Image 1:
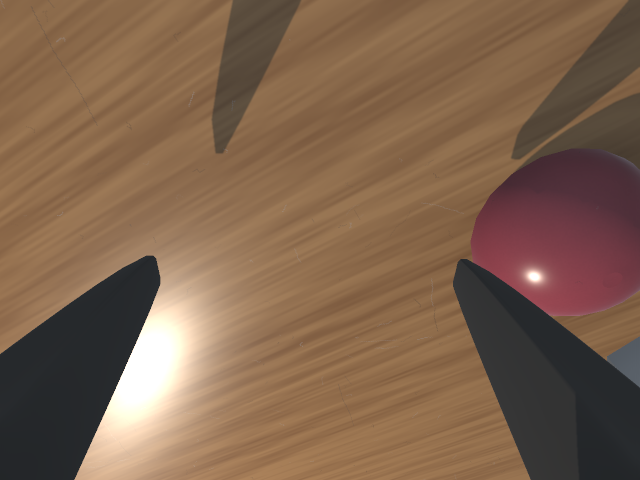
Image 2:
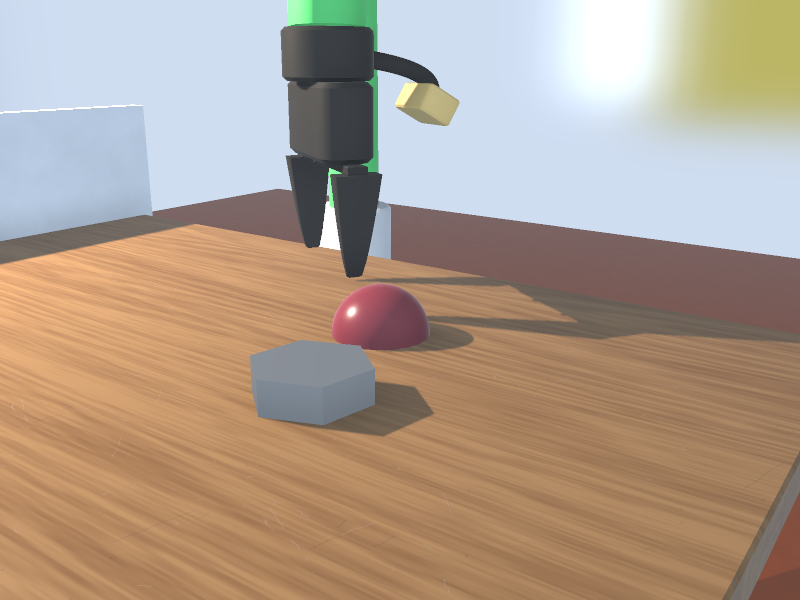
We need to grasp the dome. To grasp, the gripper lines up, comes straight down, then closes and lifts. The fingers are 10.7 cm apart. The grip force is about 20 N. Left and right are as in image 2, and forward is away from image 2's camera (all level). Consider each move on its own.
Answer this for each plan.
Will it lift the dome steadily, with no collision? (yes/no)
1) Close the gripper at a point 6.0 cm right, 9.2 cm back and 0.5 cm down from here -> no
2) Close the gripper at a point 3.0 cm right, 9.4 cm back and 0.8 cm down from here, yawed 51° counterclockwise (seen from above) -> no
